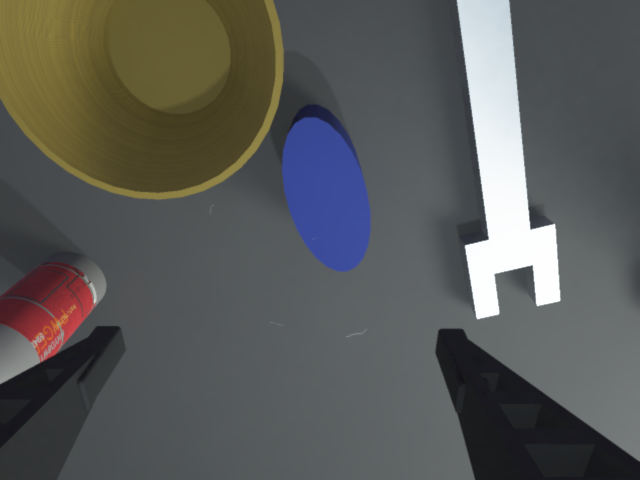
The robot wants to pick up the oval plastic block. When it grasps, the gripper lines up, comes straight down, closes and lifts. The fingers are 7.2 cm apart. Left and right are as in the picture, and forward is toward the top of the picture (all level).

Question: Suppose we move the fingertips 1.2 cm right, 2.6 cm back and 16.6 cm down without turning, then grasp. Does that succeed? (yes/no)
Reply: yes

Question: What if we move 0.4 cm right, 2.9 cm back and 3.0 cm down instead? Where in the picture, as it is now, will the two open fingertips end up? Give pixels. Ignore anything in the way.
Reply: (190, 352) and (416, 354)

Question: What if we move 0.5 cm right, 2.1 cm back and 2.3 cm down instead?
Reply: (187, 346) and (429, 348)

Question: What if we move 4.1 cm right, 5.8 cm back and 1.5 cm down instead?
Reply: (306, 457) and (534, 459)

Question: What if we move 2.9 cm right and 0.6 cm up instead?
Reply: (245, 357) and (577, 360)

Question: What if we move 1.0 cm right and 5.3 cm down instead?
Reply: (218, 241) and (430, 242)

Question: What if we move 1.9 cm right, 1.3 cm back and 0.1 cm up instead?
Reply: (212, 384) and (511, 387)

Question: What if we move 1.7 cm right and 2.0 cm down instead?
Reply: (216, 292) and (480, 294)
